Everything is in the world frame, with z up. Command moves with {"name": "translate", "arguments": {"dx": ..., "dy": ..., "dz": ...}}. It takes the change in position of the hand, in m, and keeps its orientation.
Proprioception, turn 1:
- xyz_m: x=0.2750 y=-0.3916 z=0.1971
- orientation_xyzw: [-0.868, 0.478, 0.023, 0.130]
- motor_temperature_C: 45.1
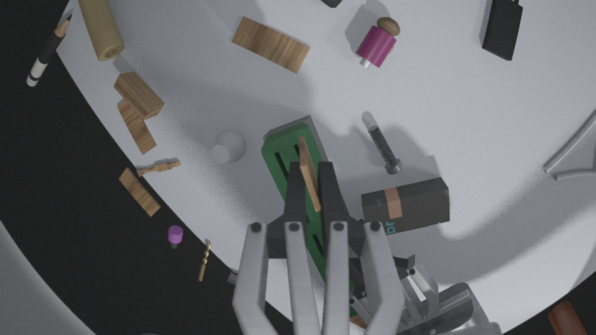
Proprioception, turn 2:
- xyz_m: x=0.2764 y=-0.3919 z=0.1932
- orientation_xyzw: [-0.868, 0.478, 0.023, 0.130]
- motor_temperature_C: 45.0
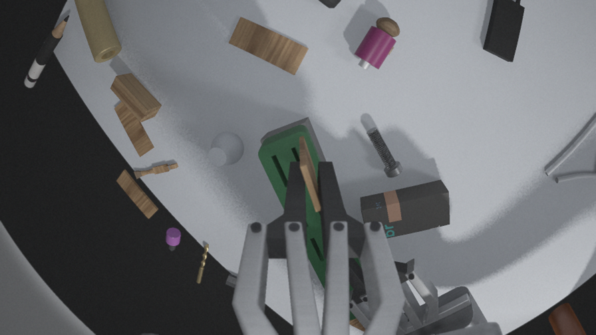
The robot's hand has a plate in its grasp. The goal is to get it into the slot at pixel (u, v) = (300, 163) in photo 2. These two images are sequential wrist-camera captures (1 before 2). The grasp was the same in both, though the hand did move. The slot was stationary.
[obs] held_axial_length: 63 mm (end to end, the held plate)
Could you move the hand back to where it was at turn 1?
{"name": "translate", "arguments": {"dx": -0.0014, "dy": 0.0003, "dz": 0.0039}}

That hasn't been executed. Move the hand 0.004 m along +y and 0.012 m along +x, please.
{"name": "translate", "arguments": {"dx": 0.0120, "dy": 0.0040, "dz": 0.0000}}
